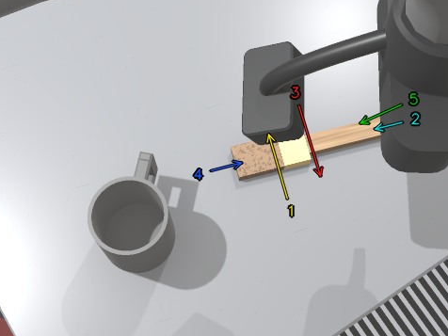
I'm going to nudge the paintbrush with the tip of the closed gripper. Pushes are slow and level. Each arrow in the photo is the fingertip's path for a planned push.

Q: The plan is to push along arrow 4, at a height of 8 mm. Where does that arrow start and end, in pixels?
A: From [210, 170] to [241, 162]

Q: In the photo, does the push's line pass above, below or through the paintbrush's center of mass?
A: Through it

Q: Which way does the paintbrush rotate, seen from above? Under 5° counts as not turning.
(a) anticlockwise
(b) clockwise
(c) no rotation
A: c
